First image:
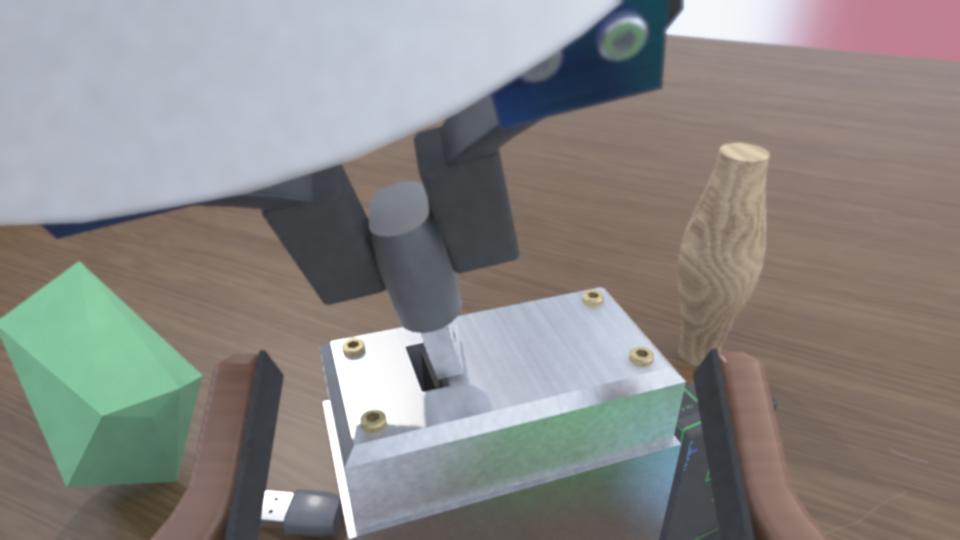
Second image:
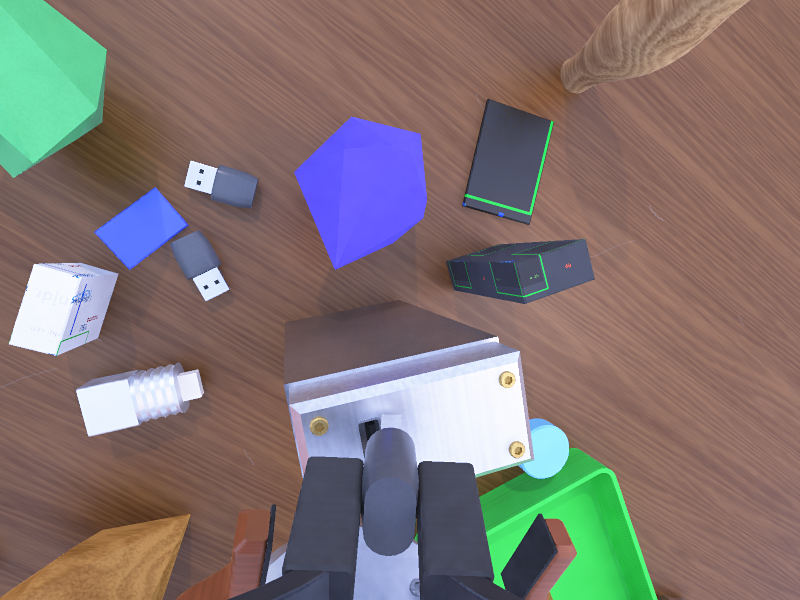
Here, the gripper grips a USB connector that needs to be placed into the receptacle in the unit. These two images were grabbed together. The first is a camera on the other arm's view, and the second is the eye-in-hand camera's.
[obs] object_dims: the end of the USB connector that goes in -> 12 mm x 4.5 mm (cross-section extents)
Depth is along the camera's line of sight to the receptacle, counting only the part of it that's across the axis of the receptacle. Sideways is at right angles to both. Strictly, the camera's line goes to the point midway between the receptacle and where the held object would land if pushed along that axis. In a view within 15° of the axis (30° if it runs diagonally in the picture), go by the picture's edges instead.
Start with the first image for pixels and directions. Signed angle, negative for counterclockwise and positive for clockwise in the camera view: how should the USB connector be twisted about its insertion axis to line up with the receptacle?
-12.4°
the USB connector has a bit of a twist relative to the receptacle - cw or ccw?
cw
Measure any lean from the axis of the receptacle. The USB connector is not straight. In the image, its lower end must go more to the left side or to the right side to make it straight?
left
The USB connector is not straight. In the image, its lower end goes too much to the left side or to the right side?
right
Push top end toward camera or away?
away
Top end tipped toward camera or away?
toward
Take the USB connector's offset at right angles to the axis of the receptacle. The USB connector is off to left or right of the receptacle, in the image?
Right
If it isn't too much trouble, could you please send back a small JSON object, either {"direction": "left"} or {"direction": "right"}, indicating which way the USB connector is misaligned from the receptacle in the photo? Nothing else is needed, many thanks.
{"direction": "right"}
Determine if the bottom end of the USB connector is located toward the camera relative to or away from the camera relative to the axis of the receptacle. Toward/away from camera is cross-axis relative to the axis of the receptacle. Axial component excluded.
Away
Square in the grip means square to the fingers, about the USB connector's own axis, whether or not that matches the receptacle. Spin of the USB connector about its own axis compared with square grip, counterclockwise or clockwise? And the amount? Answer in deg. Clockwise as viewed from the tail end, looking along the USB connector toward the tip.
0.0°
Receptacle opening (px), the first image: [426, 365]
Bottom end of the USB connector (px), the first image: [447, 352]
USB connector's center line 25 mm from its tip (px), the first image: [407, 233]
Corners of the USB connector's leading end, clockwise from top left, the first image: [433, 331], [457, 325], [464, 374], [437, 380]
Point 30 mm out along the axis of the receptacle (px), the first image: [416, 205]
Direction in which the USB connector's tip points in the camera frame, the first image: [0.21, 0.77, 0.60]
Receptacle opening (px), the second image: [372, 446]
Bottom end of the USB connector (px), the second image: [389, 439]
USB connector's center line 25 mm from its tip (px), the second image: [389, 501]
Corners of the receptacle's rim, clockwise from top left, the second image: [357, 423], [378, 418], [386, 468], [367, 474]
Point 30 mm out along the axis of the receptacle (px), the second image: [404, 516]
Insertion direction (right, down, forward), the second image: [-0.23, -0.09, 0.97]
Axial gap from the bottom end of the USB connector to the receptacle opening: 0.0010 m
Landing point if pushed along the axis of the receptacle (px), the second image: [388, 437]
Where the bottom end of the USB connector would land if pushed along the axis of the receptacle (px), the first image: [448, 356]
